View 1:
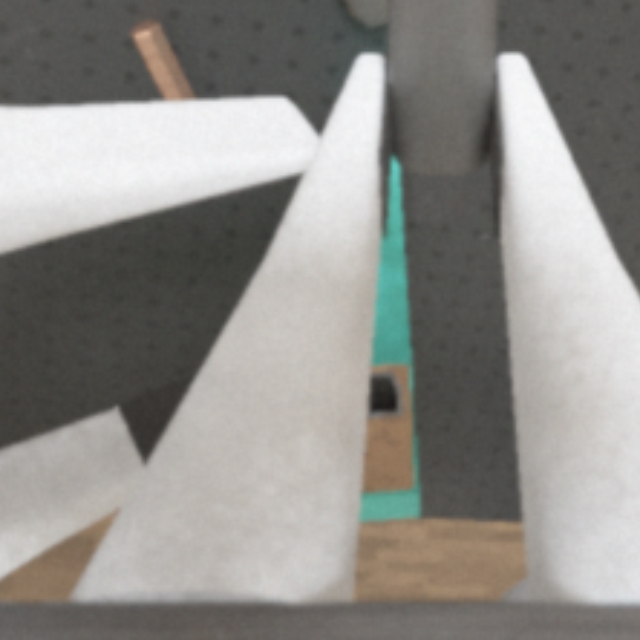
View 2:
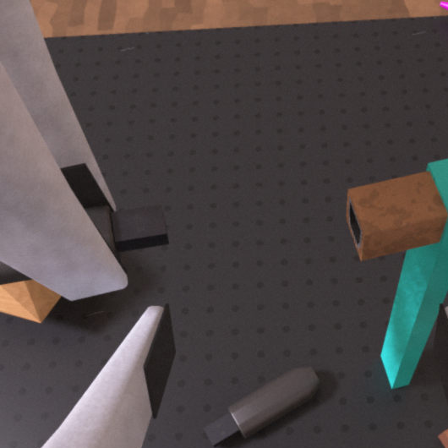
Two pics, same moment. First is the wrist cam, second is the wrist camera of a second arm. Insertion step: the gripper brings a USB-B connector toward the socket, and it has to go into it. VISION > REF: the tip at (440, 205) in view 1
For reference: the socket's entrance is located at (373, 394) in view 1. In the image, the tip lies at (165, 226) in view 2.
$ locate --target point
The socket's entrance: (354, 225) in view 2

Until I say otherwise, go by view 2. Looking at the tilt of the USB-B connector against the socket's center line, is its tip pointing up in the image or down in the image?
down
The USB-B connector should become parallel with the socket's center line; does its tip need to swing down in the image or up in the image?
up
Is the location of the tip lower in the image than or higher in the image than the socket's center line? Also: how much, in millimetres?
9.7 mm higher
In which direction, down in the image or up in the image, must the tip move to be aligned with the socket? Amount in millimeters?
9.7 mm down
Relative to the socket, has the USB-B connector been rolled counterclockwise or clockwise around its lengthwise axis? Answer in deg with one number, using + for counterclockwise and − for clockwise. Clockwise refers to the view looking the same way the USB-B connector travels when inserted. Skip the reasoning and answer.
-4
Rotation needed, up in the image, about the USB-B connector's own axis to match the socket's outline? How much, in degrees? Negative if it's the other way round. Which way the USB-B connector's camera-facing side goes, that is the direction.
4
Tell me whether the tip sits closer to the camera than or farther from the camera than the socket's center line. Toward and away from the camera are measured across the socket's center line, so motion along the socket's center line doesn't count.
farther
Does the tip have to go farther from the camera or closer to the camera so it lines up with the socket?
closer
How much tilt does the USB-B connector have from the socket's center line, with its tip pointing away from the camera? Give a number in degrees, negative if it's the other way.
6
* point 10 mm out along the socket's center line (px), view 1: (371, 357)
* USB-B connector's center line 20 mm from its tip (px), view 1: (441, 111)
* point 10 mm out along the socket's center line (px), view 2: (313, 235)
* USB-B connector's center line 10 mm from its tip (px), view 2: (123, 233)
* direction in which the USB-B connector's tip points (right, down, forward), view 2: [0.97, -0.18, 0.19]
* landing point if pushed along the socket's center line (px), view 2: (340, 187)
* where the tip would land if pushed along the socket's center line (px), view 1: (440, 387)
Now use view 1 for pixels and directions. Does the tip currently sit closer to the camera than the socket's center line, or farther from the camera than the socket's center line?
farther
